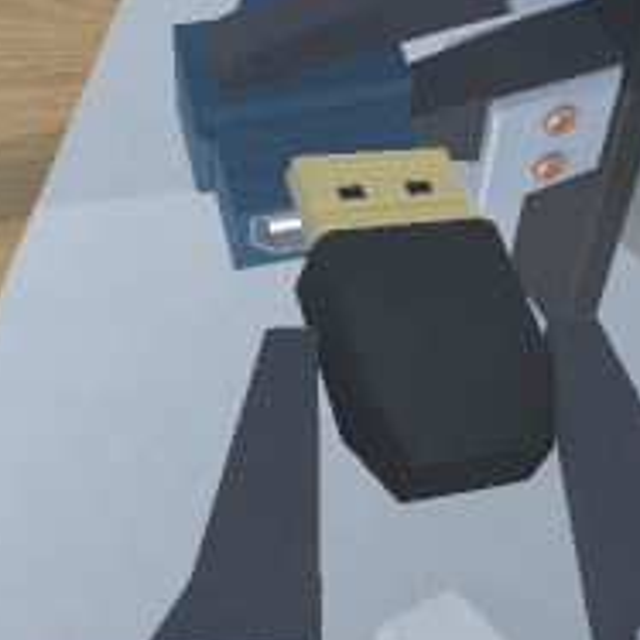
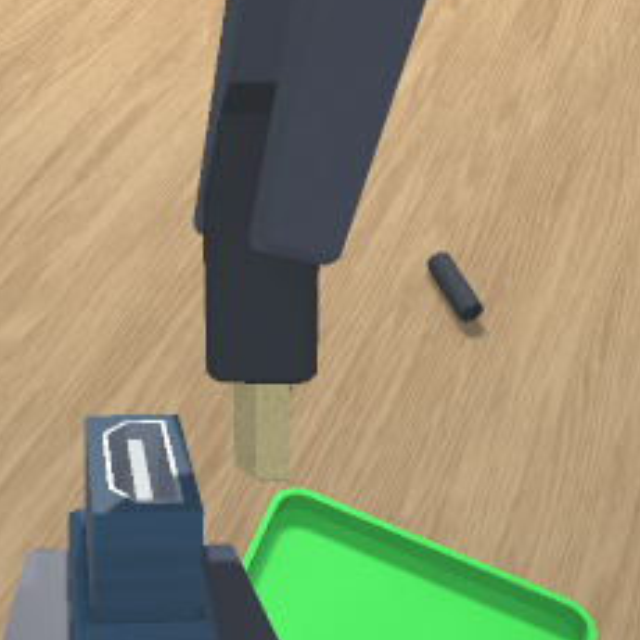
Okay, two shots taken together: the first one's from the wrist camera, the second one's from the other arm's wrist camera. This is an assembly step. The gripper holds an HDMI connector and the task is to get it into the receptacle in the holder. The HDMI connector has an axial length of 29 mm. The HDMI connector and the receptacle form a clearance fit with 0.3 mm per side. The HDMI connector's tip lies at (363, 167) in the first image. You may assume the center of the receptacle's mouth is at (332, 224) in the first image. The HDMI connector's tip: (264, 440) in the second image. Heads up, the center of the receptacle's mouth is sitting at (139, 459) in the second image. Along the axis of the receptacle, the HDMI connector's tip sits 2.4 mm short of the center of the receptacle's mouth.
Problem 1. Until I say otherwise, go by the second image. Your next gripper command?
Swing the HDMI connector's rear end 4 deg to the right and 3 deg away from the viewer, pivoting on its tip. Roll it 12 deg anticlockwise, as seen from its rear end. Move the HDMI connector 10.6 mm to the left. Then push it straight in.
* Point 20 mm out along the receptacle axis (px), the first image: (390, 409)
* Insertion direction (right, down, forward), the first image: [-0.29, -0.70, 0.65]
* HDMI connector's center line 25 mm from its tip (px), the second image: (263, 151)
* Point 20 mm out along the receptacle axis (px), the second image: (144, 234)
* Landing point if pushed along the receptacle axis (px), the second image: (262, 465)
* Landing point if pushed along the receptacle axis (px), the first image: (356, 146)
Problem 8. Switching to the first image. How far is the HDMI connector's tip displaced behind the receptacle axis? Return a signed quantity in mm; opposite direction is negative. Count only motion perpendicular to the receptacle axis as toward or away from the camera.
-9.7
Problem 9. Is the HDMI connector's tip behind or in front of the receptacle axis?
In front
